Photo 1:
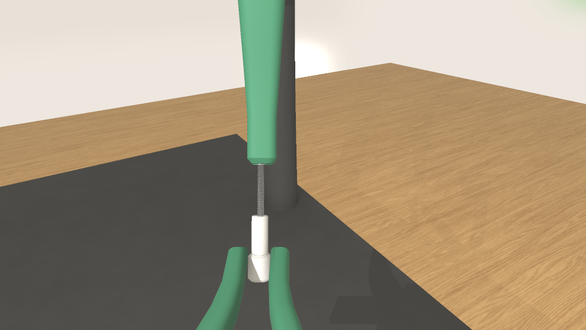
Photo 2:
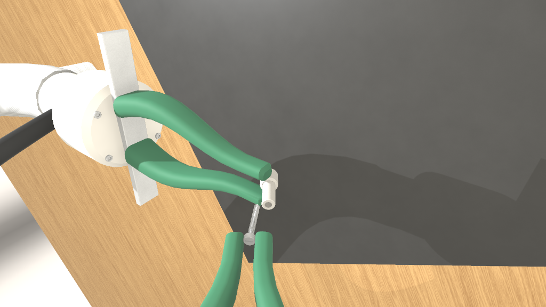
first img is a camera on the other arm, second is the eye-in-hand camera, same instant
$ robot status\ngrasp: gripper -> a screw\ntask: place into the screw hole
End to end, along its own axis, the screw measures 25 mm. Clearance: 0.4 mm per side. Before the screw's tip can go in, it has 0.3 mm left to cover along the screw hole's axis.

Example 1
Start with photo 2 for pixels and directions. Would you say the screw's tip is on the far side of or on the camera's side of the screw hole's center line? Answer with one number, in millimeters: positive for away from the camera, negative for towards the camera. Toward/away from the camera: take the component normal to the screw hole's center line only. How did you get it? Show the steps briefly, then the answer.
Photo 2: tip at (257, 206), screw hole at (268, 204)
Photo 1: tip at (260, 216), screw hole at (259, 215)
Let g be the gap along the axis, d the offset away from photo 2's camera, and s the offset to the right in photo 2
s ≈ -5.9 mm
In photo 2 it looks 0.8 mm out along the axis: 0.64 g + 0.77 d + 0.02 s = 0.8
In photo 1 it looks -0.3 mm out along the axis: 1.0 g - 0.01 d + 0.1 s = -0.3
Solving: g = 0.3 mm, d = 0.9 mm
=> 0.9

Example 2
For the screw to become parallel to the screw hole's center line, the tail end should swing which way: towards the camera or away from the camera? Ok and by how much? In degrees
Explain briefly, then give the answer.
If it were straight, the screw would be seen about 40° from end-on
It's seen about 41° from end-on
Its tail end leans 41 - 40 = 1° away from the camera, so its tip points towards the camera
=> Towards, 1°

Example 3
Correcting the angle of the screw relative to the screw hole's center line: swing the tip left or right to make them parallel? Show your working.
Tip at (257, 206)
20 mm back along its center line: (250, 234)
If it were straight, that would be at (254, 234)
The difference has a component of 4.2 px left
At about 2.14 px/mm, that's 4.2 / 2.14 = 2.0 mm
Its tail end leans asin(2.0 / 20) = 6° that way, so its tip points right
=> Left

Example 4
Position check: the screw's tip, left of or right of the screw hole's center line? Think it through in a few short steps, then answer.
Tip at (257, 206), screw hole at (268, 204)
Gap along the axis ≈ 0.3 mm
Pushed straight in, it lands at (257, 205)
Its miss has a component of 11.3 px left
Scale that way ≈ 1.92 px/mm
Offset = 11.3 / 1.92 = 5.9 mm
=> Left
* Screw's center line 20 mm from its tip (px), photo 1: (260, 168)
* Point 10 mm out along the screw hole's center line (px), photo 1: (259, 192)
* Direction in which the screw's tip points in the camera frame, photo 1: [-0.01, 1.00, 0.06]
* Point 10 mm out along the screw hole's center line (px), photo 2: (268, 218)
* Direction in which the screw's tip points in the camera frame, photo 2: [0.11, -0.52, 0.85]
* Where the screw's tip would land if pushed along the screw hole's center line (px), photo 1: (260, 216)

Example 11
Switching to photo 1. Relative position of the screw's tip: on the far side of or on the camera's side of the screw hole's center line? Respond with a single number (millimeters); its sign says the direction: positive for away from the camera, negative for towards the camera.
-6.0

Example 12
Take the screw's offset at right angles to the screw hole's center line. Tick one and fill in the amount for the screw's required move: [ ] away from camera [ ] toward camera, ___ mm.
Away from camera, 6.0 mm
